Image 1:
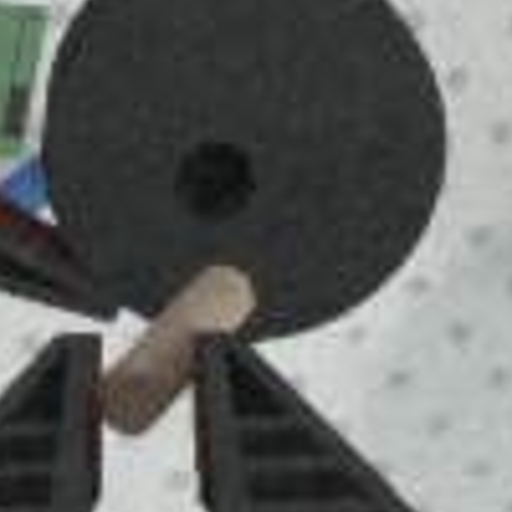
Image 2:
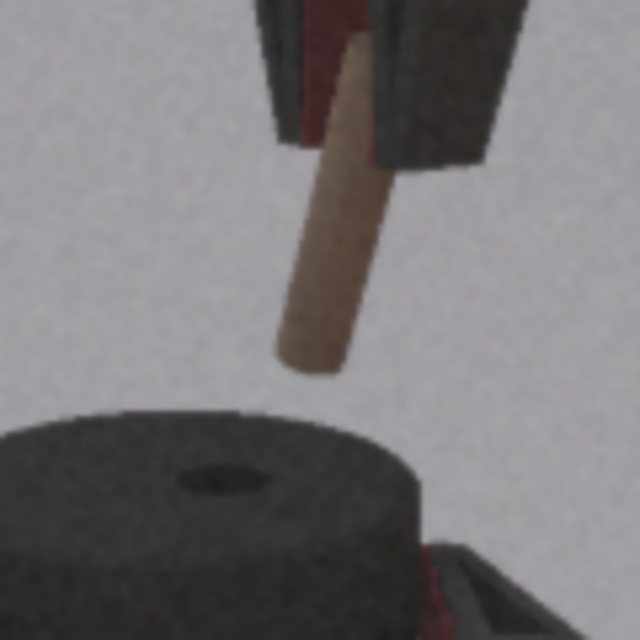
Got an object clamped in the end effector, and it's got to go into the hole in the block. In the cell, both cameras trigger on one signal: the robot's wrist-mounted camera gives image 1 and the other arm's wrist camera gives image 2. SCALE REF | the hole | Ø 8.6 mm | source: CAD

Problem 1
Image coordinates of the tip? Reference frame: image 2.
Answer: (309, 356)
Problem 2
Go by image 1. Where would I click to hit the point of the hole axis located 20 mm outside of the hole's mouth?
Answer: (227, 241)
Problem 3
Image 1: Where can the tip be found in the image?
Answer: (222, 295)
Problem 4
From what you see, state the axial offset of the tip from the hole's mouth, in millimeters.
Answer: 10
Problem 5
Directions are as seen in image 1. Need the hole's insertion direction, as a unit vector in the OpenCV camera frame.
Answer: [-0.05, -0.36, 0.93]
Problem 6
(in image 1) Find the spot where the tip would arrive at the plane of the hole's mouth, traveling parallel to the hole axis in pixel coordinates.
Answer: (217, 263)
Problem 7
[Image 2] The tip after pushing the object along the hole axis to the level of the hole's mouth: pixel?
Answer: (307, 461)
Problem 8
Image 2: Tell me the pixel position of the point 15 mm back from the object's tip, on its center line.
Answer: (346, 210)
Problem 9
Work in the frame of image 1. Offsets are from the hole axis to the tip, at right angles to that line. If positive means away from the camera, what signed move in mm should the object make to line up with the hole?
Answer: -9 mm
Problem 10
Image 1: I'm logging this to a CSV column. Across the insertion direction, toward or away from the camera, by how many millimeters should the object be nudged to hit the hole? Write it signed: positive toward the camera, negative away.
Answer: 9
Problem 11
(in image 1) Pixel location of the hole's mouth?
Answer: (215, 181)
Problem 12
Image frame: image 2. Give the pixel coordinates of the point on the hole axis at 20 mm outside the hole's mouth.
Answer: (223, 257)
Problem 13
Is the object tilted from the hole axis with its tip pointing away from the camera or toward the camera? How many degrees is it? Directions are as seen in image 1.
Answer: 5° away
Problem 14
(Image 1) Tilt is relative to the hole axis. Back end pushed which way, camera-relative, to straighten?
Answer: Away from the camera.
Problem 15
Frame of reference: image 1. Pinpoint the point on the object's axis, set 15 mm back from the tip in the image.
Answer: (178, 345)
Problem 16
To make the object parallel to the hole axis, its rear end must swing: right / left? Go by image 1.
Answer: right
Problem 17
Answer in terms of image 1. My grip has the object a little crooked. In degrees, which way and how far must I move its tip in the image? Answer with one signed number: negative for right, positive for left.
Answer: 20°
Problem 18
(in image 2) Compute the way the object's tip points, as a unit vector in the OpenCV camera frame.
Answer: [-0.19, 0.78, 0.60]
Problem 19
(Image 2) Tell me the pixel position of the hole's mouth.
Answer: (223, 479)
